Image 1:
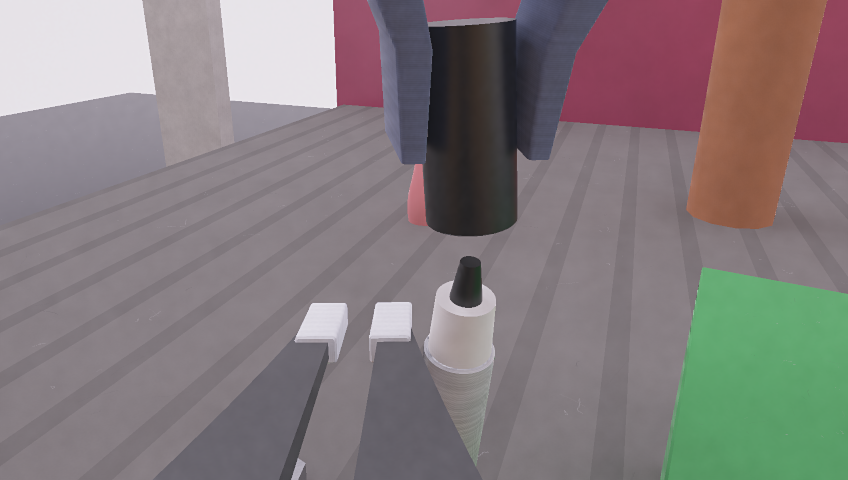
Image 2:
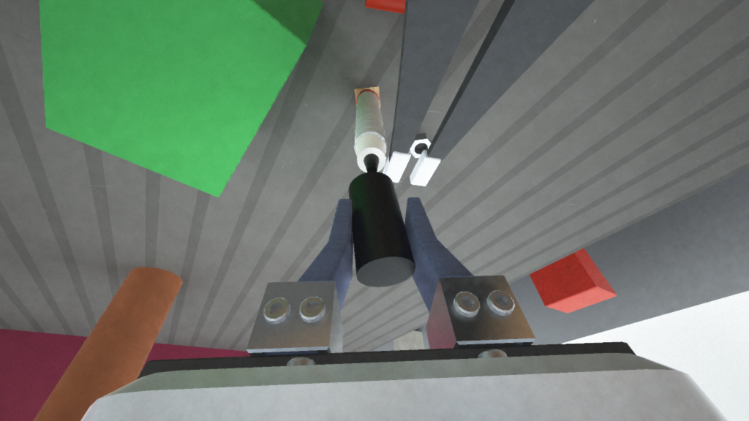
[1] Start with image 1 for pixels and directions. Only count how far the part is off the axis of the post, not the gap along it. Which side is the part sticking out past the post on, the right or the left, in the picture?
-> left

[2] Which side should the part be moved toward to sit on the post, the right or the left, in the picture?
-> right

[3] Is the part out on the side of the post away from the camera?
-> Yes

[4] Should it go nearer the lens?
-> Yes

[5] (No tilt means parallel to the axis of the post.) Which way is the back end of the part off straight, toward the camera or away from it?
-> Away from the camera, by 8°.

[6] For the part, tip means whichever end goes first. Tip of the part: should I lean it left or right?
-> Left.
